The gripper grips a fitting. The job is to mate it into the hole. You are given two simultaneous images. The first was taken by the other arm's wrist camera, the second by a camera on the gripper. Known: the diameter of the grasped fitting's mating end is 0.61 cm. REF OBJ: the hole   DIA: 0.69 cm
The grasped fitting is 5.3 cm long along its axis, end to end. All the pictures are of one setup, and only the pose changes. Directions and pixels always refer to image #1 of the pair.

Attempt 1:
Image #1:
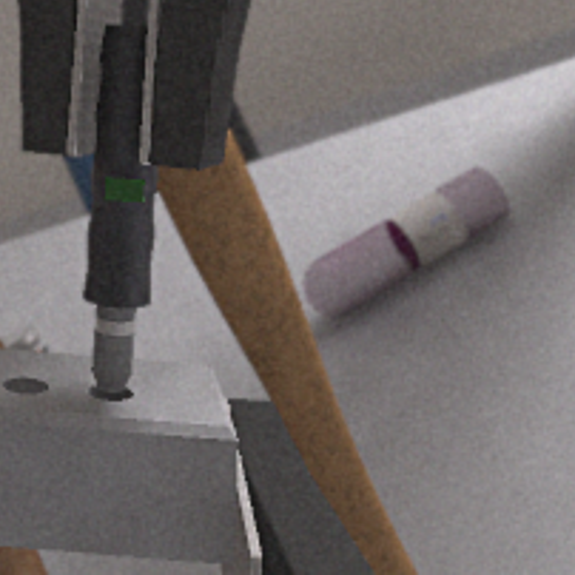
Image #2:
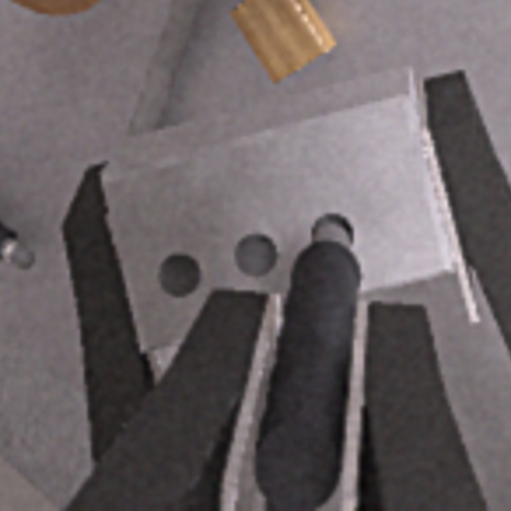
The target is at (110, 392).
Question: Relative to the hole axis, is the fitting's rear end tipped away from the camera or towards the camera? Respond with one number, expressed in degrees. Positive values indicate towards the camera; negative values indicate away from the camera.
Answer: 0
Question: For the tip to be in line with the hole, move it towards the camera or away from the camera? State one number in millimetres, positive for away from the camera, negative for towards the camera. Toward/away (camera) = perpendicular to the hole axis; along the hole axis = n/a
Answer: 0.0
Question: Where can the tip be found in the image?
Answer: (110, 387)
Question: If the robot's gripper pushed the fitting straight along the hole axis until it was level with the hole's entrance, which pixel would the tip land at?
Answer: (110, 392)

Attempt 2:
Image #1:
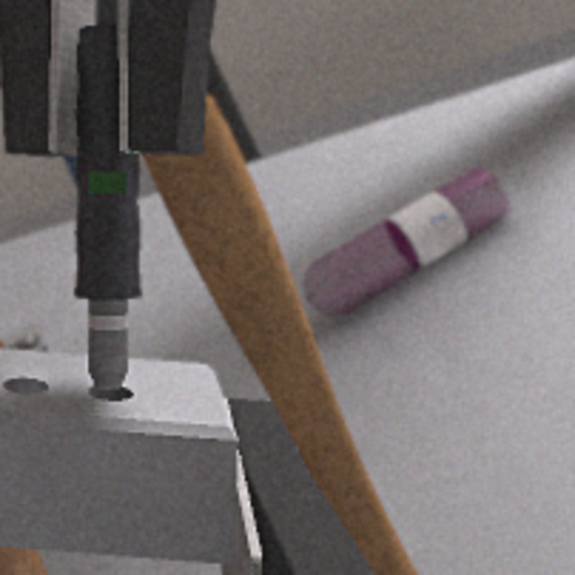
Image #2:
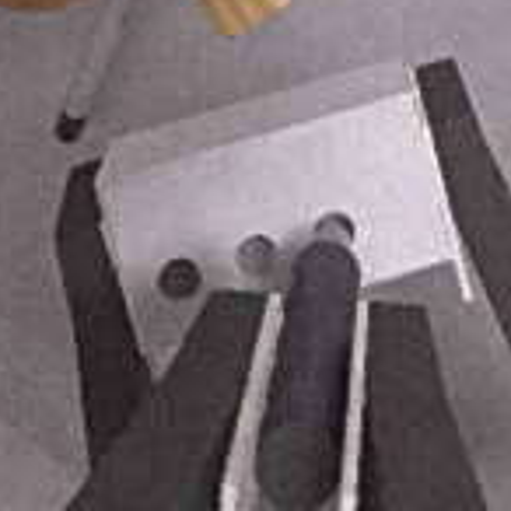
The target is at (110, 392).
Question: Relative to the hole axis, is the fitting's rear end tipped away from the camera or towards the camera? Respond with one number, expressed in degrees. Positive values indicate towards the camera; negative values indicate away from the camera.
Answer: -6
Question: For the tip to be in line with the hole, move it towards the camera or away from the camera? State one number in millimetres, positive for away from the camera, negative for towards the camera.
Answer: 0.1
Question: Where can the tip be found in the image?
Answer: (108, 386)
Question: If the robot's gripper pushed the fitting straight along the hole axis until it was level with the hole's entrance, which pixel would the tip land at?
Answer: (107, 392)

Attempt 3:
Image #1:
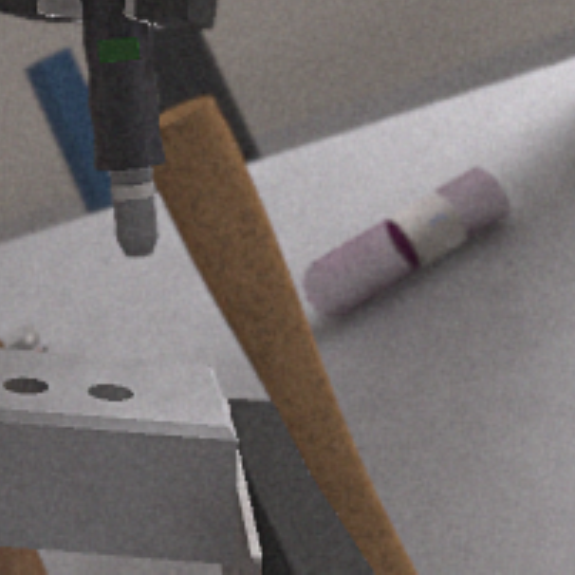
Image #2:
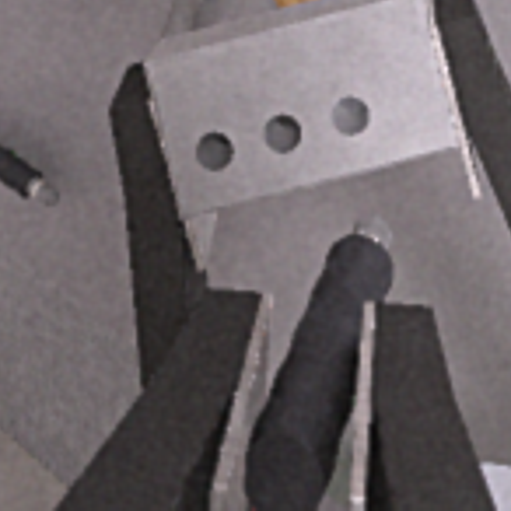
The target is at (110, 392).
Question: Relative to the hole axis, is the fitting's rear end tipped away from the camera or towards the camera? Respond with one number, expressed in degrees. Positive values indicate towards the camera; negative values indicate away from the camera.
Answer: 1
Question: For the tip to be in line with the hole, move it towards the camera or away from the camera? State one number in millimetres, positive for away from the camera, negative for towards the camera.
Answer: 10.4
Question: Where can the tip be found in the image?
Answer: (139, 254)
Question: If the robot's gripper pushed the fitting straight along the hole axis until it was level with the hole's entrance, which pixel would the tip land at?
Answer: (129, 421)

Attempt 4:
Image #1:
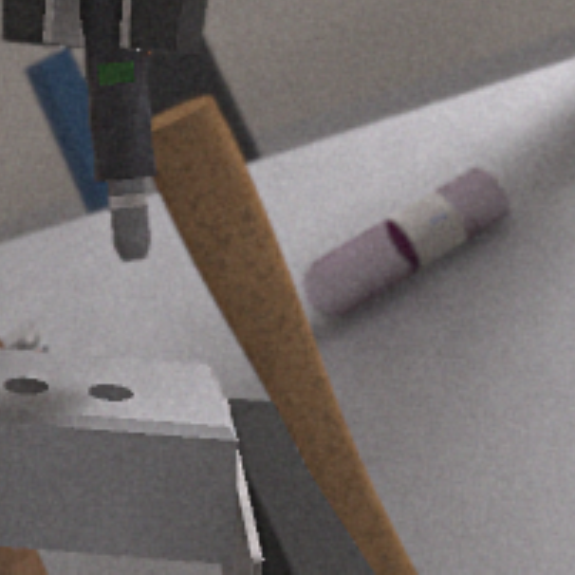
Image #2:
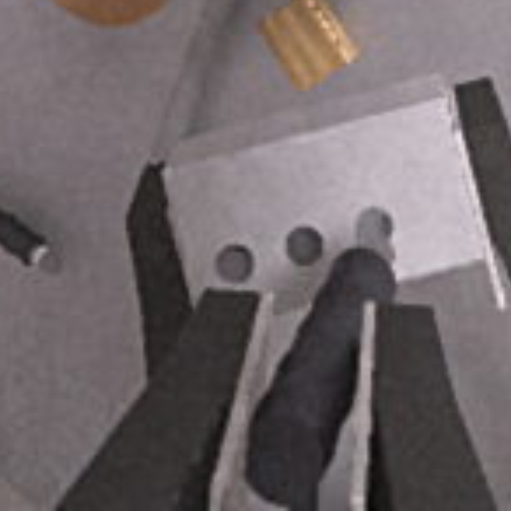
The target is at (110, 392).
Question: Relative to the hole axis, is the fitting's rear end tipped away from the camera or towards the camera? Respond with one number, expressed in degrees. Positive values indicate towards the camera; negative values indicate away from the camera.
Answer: -4
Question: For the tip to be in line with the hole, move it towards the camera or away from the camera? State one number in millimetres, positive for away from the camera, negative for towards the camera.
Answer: -4.3
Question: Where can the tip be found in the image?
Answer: (133, 259)
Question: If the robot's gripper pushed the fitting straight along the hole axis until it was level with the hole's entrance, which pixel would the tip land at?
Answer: (126, 383)

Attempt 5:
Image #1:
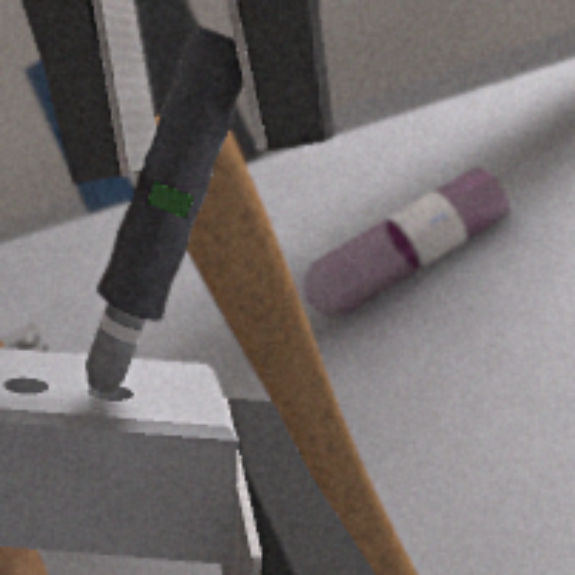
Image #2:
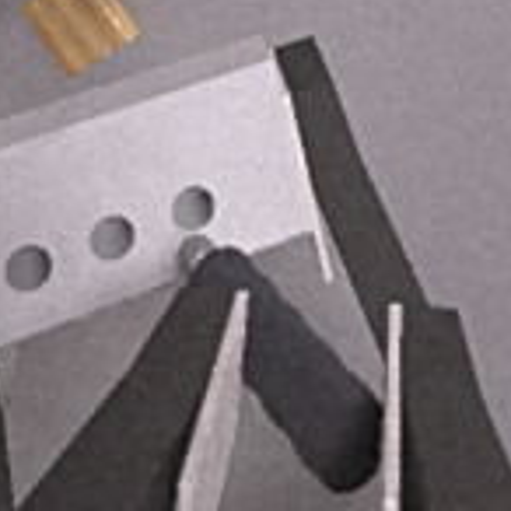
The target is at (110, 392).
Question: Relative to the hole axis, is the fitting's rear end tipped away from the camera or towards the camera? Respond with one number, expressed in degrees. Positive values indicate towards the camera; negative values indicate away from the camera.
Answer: 4
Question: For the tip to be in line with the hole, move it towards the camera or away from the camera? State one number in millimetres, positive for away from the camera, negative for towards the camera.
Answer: 4.8
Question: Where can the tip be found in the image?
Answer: (99, 386)
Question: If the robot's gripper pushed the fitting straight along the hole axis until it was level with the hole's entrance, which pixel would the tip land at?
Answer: (98, 403)
